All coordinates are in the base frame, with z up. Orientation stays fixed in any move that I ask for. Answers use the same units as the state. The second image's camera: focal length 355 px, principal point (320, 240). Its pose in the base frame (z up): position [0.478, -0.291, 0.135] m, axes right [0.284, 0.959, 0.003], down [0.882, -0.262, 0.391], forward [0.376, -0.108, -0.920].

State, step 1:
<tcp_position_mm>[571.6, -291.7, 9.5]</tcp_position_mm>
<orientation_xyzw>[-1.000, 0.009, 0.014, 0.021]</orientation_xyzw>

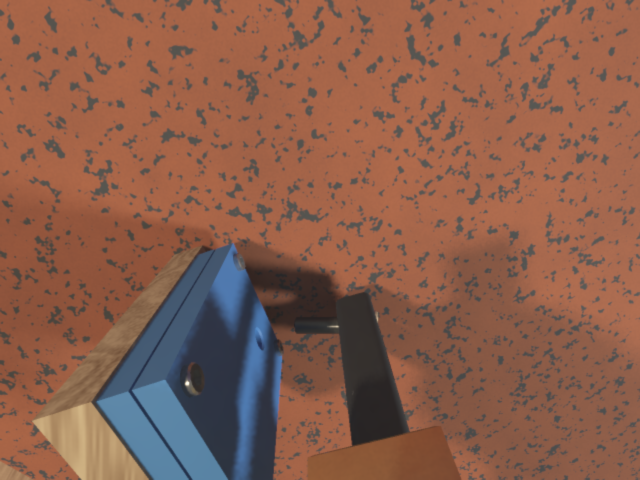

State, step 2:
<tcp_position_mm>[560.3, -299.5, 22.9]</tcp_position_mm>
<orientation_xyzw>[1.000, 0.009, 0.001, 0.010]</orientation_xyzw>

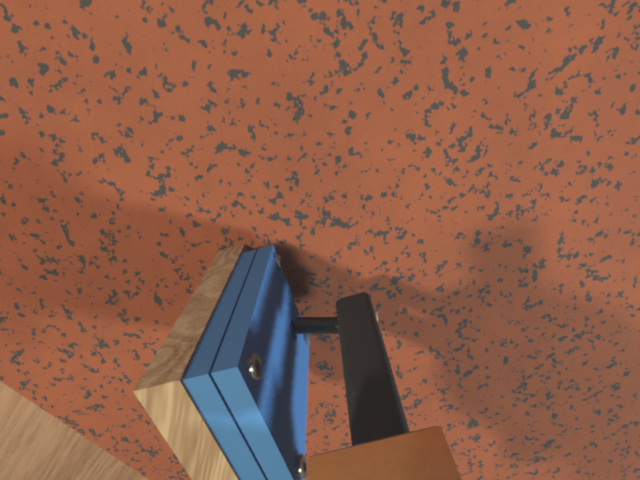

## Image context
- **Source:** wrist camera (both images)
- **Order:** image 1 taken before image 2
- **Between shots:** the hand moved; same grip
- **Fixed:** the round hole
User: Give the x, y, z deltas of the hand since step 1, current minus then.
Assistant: [-11.3, -7.8, 13.4]

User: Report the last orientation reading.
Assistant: [1.000, 0.009, 0.001, 0.010]

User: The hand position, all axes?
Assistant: [560.3, -299.5, 22.9]
